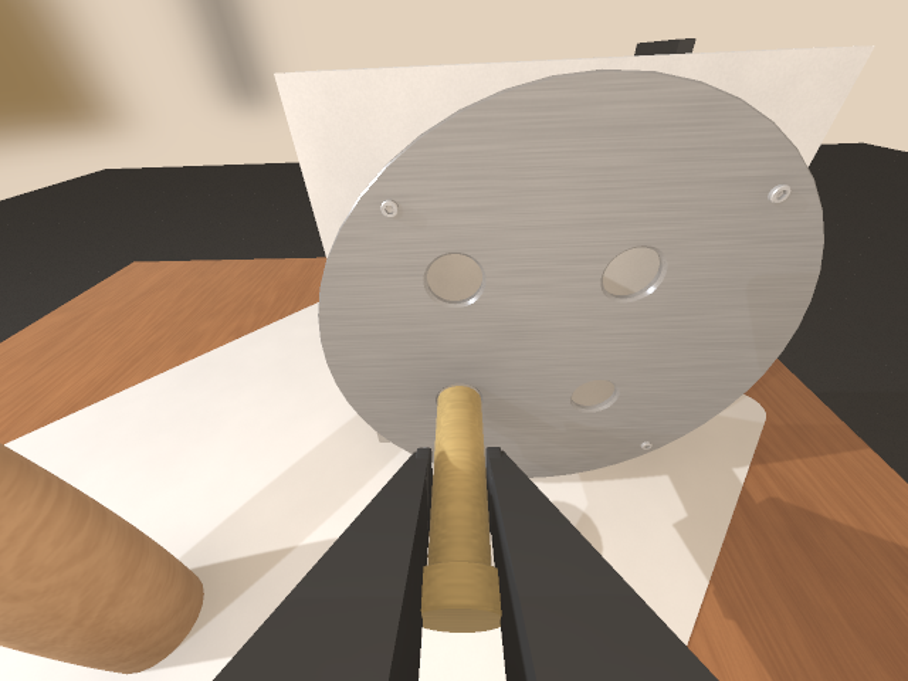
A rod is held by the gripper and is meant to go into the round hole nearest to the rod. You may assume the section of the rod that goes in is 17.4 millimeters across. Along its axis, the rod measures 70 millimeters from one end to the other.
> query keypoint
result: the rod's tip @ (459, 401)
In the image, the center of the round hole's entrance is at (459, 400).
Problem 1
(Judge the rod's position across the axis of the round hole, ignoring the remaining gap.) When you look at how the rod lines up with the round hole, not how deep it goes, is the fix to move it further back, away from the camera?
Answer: Yes

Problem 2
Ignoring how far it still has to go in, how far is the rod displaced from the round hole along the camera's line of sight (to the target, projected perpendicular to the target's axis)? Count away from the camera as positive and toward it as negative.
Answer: -3.7 mm

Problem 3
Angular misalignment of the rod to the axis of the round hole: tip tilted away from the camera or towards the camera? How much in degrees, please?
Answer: 0 deg

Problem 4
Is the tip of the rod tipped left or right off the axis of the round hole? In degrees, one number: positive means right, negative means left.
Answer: 1

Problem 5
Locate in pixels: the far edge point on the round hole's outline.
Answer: (459, 414)

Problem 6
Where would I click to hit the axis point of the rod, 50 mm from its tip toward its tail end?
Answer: (459, 534)

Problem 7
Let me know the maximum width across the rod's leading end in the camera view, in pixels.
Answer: 43 px

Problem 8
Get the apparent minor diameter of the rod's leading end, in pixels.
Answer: 29 px

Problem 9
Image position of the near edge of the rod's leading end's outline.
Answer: (459, 386)

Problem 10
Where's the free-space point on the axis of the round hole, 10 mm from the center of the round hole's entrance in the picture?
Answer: (459, 419)

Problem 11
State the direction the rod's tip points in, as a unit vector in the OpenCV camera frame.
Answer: [0.01, -0.63, 0.77]

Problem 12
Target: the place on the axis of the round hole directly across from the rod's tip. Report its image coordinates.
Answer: (459, 407)

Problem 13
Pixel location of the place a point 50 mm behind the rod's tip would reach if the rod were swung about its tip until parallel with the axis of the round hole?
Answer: (462, 534)

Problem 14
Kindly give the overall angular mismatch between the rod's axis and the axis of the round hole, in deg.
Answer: 1 deg
